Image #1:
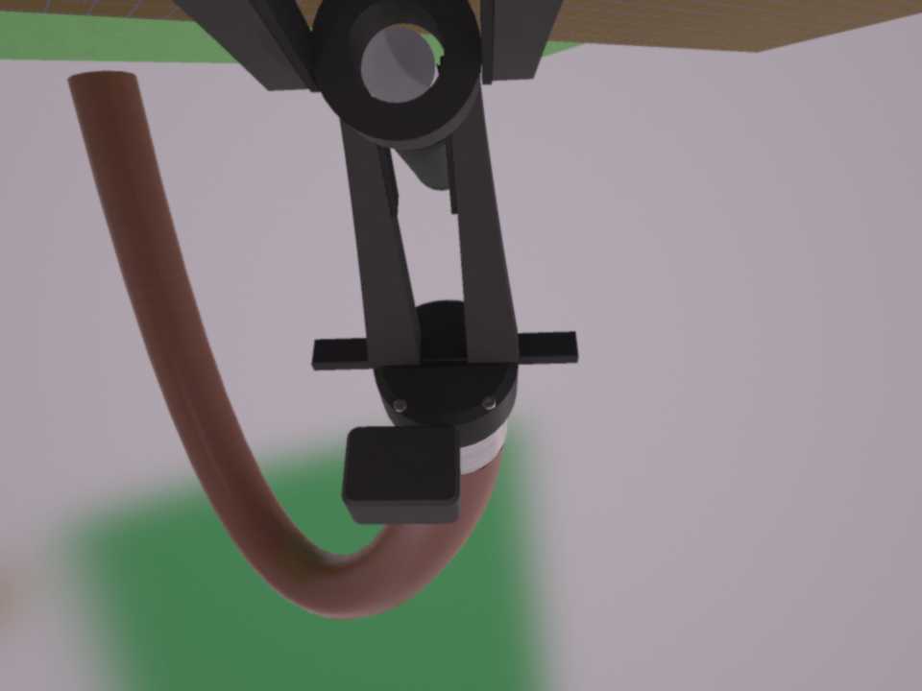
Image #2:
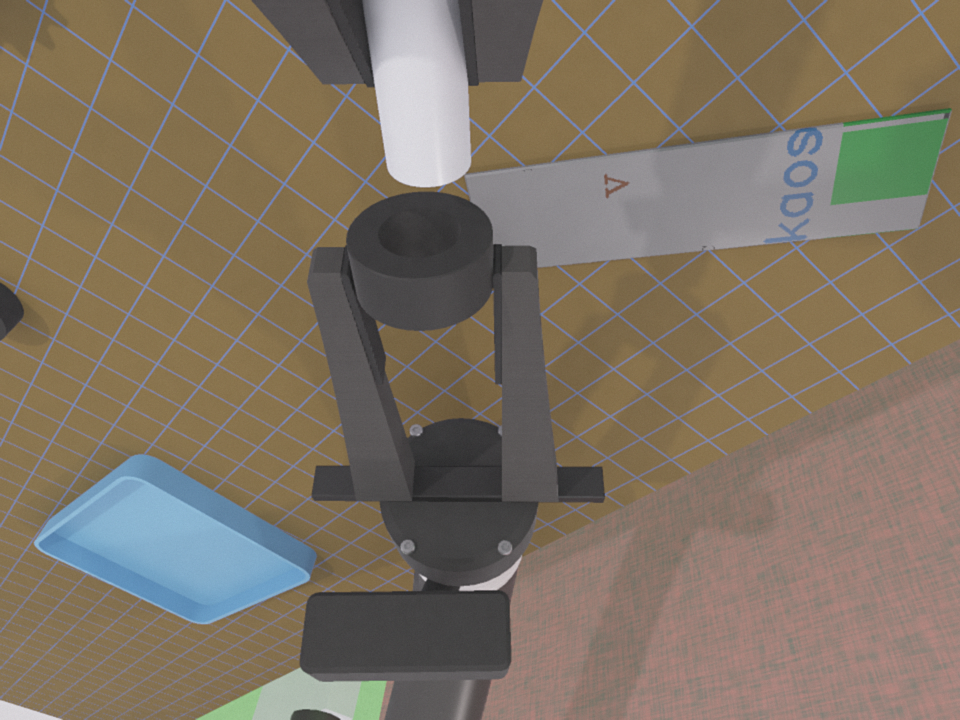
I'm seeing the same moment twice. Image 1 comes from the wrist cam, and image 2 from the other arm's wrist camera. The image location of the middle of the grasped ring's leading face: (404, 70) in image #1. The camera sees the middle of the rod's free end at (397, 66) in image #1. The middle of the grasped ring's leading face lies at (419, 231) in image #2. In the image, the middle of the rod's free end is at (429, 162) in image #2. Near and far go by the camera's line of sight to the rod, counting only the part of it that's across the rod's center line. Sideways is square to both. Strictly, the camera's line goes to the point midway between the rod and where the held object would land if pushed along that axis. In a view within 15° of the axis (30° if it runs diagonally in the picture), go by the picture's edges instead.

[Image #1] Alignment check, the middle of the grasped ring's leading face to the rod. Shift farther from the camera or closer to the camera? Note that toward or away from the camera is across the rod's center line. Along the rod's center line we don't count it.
Farther
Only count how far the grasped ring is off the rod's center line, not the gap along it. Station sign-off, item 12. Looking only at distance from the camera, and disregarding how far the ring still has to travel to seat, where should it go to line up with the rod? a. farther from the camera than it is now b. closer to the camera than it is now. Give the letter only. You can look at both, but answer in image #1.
a
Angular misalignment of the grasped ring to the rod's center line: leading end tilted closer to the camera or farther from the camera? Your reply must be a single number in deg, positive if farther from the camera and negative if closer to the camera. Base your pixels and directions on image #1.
2
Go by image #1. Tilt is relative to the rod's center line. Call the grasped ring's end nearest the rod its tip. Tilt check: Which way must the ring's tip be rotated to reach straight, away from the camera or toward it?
The tip must be rotated 2° toward the camera.
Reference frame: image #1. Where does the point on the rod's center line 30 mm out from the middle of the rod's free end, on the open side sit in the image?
(373, 11)
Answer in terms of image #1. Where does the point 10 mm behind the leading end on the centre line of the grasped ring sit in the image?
(397, 56)
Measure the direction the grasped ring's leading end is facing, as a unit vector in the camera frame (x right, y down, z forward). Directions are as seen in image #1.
[0.03, -0.18, 0.98]
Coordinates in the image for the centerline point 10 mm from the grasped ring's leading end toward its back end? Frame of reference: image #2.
(423, 271)
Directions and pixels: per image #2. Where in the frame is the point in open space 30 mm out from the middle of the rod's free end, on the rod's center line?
(440, 283)
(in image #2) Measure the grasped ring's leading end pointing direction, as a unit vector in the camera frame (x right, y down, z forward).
[-0.02, -0.68, -0.73]
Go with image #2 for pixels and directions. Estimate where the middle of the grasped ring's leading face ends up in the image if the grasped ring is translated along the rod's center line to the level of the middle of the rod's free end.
(412, 175)
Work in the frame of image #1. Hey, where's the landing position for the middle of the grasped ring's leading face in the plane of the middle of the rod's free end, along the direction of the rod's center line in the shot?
(411, 87)
